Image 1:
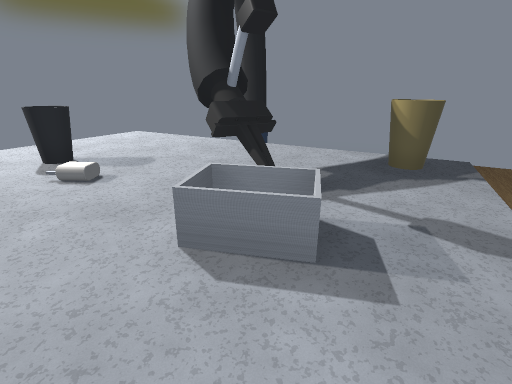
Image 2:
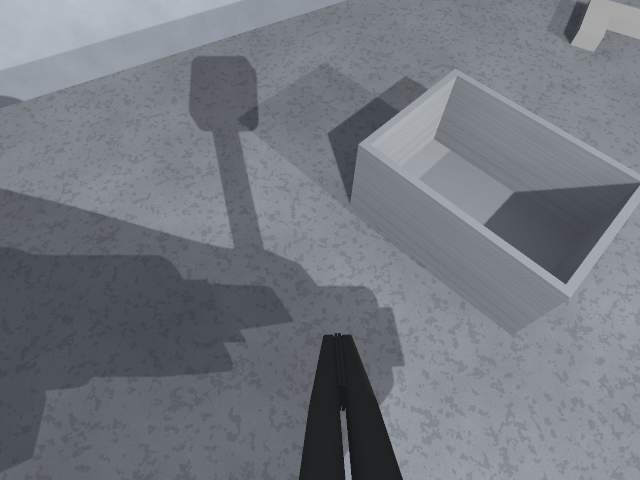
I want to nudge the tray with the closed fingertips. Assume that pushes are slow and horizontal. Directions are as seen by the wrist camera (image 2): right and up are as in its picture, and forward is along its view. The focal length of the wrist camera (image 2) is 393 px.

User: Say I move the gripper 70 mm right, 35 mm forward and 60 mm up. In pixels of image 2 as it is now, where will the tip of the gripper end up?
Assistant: (466, 212)

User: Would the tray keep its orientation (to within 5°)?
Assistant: Yes

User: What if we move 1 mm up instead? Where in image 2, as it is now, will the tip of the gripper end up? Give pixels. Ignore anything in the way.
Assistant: (337, 341)

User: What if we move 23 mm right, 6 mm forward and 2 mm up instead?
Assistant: (387, 335)

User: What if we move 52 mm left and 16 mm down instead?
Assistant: (217, 380)

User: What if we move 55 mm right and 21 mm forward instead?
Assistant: (447, 333)

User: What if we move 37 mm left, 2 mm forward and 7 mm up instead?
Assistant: (252, 327)

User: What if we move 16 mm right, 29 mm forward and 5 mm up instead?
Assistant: (365, 320)

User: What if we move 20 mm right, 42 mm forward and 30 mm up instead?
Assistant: (369, 267)
